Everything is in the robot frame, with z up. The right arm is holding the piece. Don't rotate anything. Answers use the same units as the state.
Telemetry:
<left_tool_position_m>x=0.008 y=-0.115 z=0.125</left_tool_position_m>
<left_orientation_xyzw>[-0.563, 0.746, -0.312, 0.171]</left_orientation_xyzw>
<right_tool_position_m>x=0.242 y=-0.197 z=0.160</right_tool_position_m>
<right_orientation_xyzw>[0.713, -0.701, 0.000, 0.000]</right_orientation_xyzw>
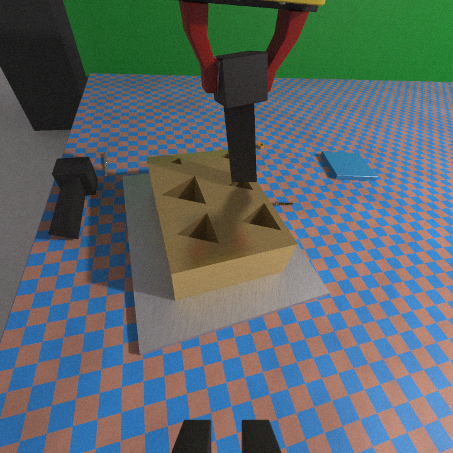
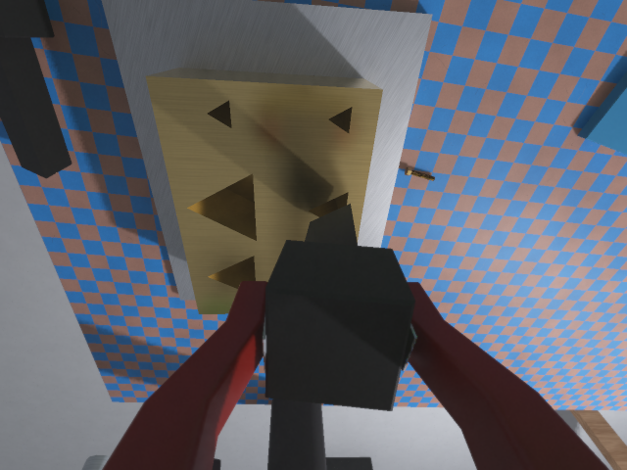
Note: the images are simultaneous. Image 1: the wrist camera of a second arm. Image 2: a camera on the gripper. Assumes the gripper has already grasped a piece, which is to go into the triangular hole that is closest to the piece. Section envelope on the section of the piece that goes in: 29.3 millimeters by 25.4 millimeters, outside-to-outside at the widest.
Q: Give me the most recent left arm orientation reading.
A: [-0.563, 0.746, -0.312, 0.171]

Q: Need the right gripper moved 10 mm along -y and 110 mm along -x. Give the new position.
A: x=0.132 y=-0.207 z=0.160
